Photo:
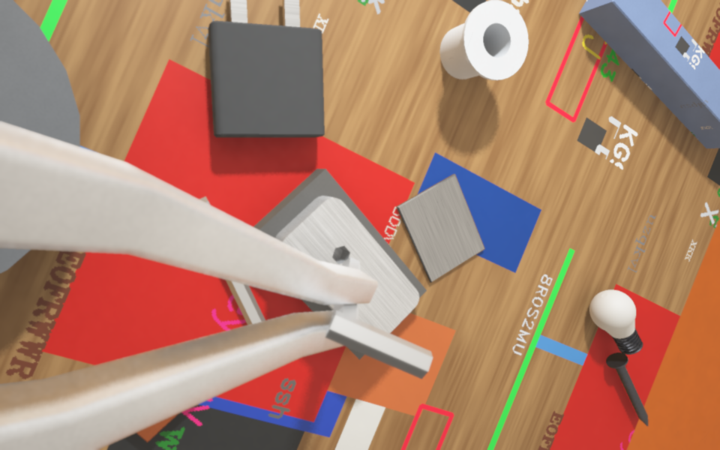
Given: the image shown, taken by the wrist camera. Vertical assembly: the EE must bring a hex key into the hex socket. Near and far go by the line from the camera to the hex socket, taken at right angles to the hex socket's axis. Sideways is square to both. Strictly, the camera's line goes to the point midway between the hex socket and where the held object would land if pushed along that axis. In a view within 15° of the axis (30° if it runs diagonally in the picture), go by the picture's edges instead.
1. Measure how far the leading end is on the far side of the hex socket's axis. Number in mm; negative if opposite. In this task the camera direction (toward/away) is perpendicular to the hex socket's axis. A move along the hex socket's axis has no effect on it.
1.4
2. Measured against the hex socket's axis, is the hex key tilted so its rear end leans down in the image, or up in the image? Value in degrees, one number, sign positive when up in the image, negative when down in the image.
-13
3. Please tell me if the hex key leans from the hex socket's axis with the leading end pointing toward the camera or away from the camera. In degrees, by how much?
18° away
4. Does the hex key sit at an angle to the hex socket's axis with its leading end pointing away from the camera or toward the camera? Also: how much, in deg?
18° away
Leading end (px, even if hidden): [351, 266]
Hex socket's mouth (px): [341, 255]
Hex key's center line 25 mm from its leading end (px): [349, 283]
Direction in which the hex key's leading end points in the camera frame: [0.01, -0.17, 0.99]
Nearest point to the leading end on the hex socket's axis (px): [351, 260]
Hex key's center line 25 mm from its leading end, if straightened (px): [375, 279]
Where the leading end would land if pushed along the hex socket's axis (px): [341, 260]
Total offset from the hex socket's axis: 2.5 mm
